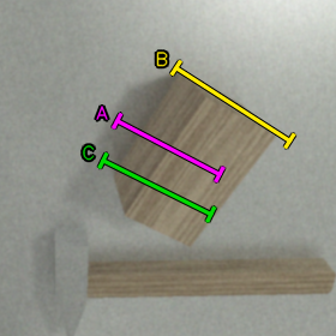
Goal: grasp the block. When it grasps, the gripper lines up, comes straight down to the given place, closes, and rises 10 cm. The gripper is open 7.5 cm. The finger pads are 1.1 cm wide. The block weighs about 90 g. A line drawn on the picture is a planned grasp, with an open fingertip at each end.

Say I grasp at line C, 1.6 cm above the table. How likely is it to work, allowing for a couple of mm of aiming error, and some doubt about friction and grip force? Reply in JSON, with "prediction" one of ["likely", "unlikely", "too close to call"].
{"prediction": "likely"}
